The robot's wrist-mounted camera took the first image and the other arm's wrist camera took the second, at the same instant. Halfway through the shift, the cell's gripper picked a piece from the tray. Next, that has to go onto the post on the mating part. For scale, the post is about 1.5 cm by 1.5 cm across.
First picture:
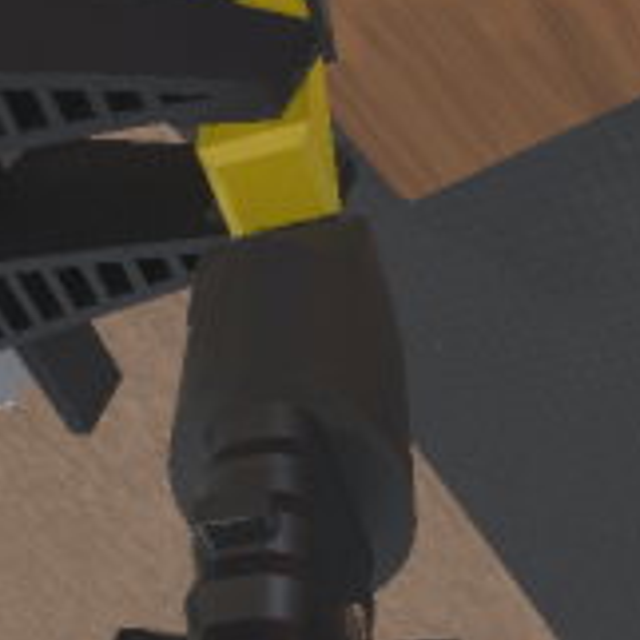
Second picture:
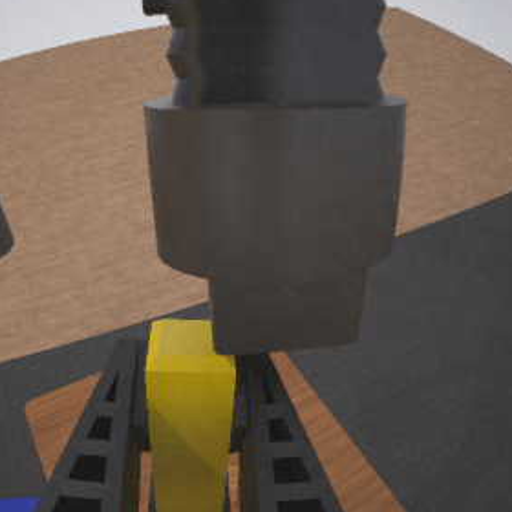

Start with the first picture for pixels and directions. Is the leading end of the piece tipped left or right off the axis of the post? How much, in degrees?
Right, 3.6°
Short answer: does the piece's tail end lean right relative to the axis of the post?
No
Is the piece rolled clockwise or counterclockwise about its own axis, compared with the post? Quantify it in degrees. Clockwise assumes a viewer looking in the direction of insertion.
Counterclockwise, 0.8°
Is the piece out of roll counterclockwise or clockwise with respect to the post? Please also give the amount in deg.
Counterclockwise, 0.8°
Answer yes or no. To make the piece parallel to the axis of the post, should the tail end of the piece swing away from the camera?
Yes
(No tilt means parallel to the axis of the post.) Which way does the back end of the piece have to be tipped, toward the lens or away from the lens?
Away from the lens
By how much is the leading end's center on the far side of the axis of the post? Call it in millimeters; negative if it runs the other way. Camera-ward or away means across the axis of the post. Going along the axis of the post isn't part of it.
14.2
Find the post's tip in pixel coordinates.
[270, 190]
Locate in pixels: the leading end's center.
[303, 299]
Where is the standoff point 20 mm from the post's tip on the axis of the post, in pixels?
[273, 291]
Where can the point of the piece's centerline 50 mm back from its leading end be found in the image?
[291, 617]
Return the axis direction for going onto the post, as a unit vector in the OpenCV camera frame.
[-0.05, -0.75, 0.66]
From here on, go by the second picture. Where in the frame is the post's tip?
[190, 336]
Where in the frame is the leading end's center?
[276, 310]
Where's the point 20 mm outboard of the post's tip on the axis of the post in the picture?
[192, 230]
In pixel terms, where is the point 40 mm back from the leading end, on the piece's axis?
[278, 67]
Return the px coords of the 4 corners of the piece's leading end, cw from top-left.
[207, 281], [322, 272], [360, 344], [213, 358]
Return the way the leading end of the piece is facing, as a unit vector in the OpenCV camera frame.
[0.05, 0.91, 0.42]
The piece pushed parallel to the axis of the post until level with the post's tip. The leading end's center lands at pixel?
[273, 336]
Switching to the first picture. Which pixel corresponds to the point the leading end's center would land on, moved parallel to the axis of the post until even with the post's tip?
[302, 273]
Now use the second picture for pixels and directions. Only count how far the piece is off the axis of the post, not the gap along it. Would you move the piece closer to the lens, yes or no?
Yes
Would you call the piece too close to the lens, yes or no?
No
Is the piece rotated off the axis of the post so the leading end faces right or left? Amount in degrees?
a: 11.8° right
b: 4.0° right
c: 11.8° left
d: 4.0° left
b
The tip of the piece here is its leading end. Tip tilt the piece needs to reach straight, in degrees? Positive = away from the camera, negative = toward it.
-3.1°
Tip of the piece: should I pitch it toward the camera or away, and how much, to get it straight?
Toward, 3.1°
